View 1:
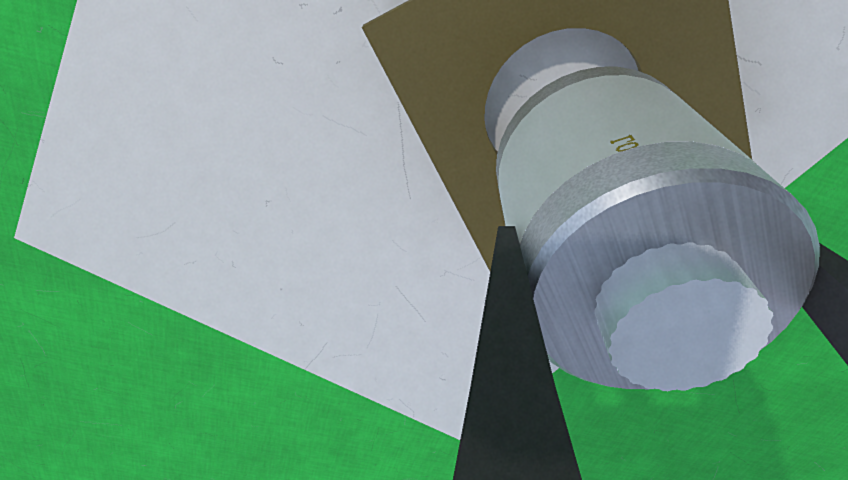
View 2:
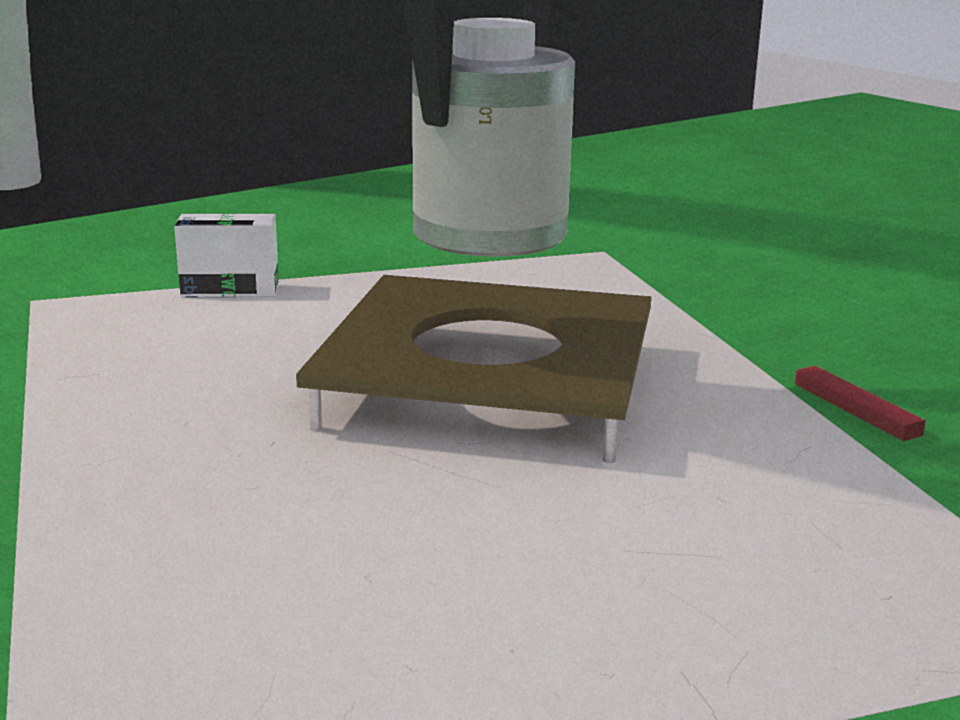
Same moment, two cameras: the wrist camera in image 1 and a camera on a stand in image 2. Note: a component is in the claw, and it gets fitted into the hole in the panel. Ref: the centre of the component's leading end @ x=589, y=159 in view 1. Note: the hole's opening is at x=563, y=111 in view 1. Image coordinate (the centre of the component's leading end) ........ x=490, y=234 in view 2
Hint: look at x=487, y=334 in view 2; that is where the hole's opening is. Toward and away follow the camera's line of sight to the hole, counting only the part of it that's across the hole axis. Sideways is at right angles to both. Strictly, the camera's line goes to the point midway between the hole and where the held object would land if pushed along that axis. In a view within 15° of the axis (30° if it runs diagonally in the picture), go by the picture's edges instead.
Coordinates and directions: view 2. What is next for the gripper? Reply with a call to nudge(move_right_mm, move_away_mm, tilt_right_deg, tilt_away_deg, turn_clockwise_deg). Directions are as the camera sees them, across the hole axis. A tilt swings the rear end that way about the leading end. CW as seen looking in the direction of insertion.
nudge(-0.3, 0.3, 0, 0, 0)
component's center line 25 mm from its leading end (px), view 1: x=608, y=195
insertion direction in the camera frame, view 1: [0.03, -0.56, 0.83]
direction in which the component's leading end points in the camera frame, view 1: [0.03, -0.56, 0.83]
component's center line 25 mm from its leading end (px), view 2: x=491, y=175
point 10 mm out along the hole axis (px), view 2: x=488, y=312
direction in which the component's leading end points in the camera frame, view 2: [-0.02, 0.92, 0.38]
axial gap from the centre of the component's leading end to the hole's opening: 44.9 mm
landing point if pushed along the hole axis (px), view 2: x=488, y=335
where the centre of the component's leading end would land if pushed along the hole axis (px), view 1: x=563, y=112
